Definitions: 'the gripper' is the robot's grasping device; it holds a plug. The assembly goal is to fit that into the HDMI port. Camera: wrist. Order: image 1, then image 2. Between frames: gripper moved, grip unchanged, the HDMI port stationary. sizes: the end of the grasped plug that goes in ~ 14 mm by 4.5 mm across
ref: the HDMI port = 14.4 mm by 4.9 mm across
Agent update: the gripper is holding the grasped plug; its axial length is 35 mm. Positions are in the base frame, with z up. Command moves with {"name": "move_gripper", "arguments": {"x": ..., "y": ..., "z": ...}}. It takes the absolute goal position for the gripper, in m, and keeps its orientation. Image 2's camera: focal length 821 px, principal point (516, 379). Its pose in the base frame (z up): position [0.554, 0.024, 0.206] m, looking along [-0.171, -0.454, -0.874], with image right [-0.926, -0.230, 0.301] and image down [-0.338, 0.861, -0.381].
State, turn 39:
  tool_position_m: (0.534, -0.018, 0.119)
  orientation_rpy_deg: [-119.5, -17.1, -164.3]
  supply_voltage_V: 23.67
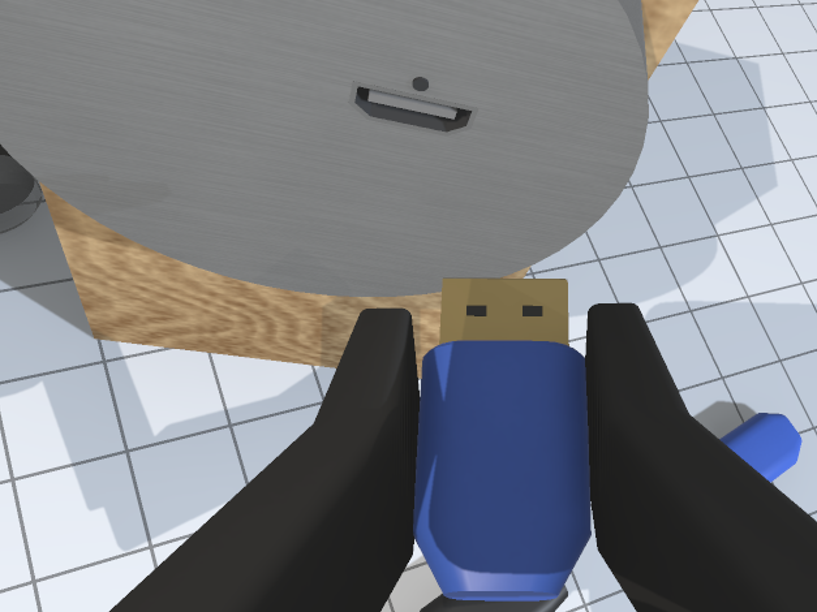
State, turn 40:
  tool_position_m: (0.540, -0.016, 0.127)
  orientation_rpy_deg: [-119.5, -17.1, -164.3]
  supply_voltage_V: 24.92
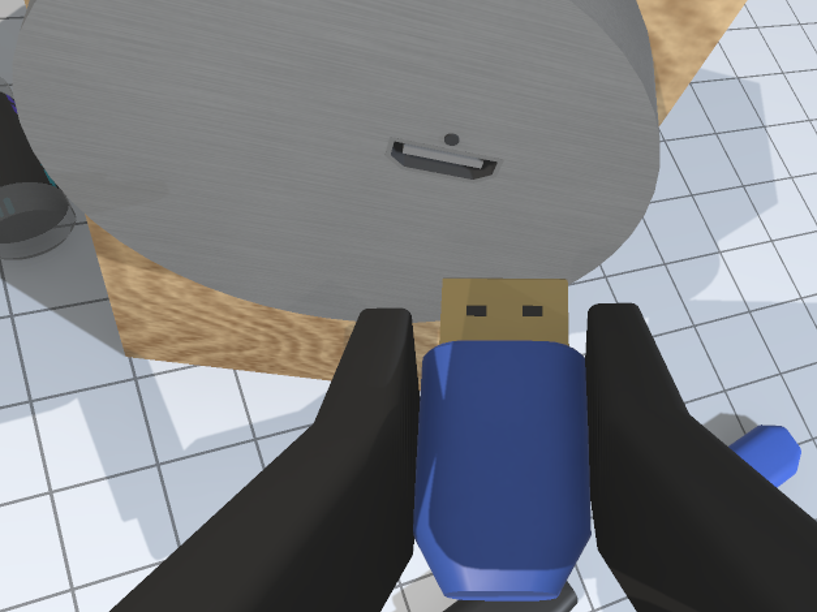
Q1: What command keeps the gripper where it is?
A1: {"name": "move_gripper", "arguments": {"x": 0.540, "y": -0.016, "z": 0.127}}
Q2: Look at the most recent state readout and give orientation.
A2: [-119.5, -17.1, -164.3]
